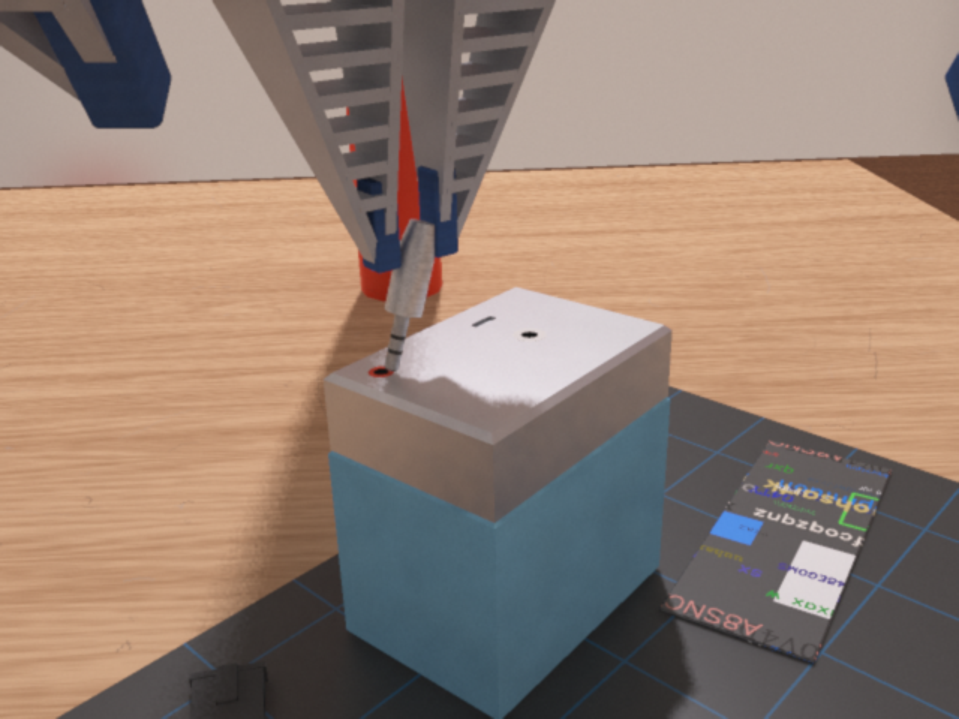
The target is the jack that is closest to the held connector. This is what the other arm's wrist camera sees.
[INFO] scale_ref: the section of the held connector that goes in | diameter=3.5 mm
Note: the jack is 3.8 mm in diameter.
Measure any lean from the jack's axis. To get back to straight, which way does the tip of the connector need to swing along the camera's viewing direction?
Away from the camera

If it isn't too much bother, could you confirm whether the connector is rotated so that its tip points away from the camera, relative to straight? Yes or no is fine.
No

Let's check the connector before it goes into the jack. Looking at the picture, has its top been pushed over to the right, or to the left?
Right

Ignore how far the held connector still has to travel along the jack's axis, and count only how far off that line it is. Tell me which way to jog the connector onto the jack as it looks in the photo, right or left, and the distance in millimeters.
Left, 2 millimeters

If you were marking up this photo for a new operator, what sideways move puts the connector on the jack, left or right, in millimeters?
Left, 2 mm

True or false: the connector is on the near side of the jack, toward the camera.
True
